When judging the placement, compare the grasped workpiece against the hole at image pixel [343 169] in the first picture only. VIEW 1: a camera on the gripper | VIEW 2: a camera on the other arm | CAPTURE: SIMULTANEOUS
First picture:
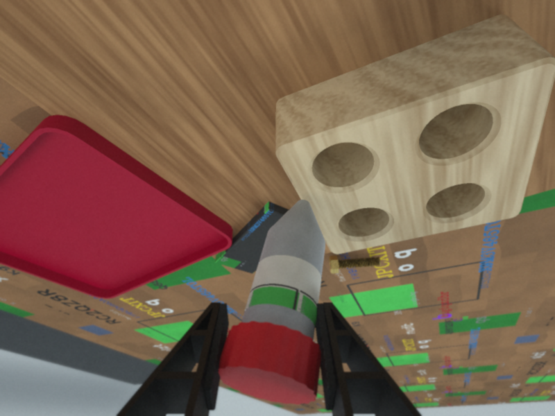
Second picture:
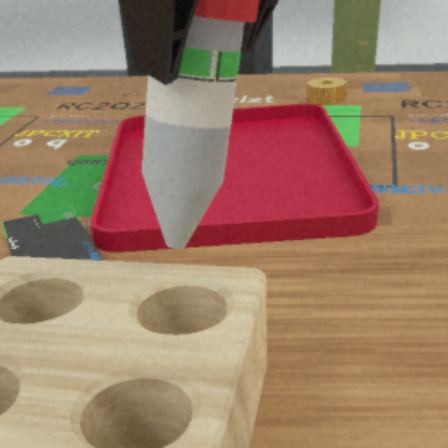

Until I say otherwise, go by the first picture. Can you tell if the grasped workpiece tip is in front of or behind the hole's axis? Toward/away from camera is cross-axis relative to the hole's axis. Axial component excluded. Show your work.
The first picture: tip at [303, 204], hole at [343, 169]
The second picture: tip at [175, 244], hole at [181, 303]
Let g be the gap along the axis, d the offset away from the first picture's camera, and s the offset to the right in the first picture
s ≈ -19.1 mm
In the first picture it looks 11.8 mm out along the axis: 0.71 g + 0.7 d + 0.07 s = 11.8
In the second picture it looks 0.1 mm across the axis (right is positive): -0.87 d - 0.49 s = 0.1
Solving: g = 8.0 mm, d = 10.6 mm
=> Behind
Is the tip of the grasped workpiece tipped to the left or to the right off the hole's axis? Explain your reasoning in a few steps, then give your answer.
Tip at [303, 204]
50 mm back along its center line: [282, 305]
If it were straight, that would be at [310, 313]
The difference has a component of 25.7 px to the left
At about 2.84 px/mm, that's 25.7 / 2.84 = 9.0 mm
Its rear end leans asin(9.0 / 50) = 10° that way, so its tip points to the right
=> Right
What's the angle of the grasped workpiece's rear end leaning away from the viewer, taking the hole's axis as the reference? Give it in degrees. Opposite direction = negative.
-7
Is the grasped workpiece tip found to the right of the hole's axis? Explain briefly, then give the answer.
Tip at [303, 204], hole at [343, 169]
Gap along the axis ≈ 7.8 mm
Pushed straight in, it lands at [302, 191]
Its miss has a component of 42.9 px to the left
Scale that way ≈ 2.25 px/mm
Offset = 42.9 / 2.25 = 19.1 mm
=> No
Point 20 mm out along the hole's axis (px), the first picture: [349, 205]
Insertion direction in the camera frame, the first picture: [0.00, -0.78, 0.63]
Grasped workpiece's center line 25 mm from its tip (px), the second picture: [183, 163]
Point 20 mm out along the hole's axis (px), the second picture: [175, 241]
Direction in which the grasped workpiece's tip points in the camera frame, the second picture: [-0.12, 0.86, 0.50]
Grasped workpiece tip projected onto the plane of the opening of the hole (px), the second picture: [178, 267]
